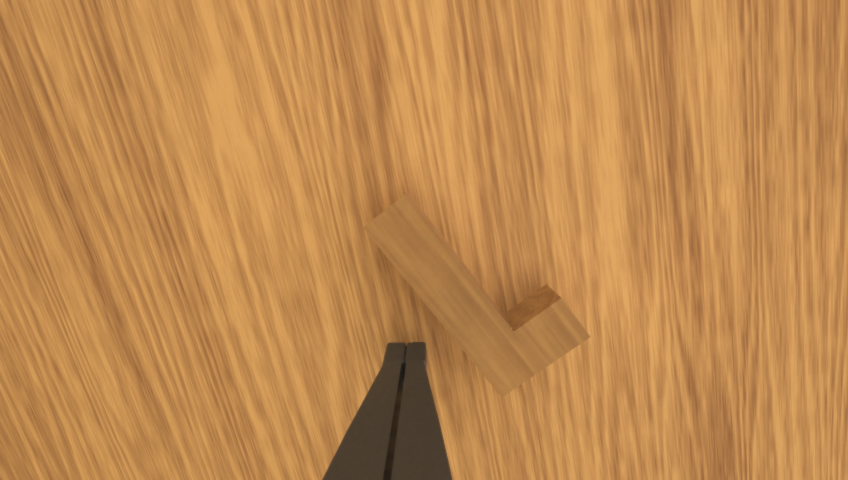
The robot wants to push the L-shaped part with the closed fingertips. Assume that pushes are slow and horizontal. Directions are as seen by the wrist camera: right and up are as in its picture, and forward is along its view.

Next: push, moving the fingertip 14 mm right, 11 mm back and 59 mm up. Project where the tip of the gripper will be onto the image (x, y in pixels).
(439, 221)

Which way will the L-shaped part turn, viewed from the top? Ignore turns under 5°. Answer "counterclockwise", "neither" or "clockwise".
clockwise
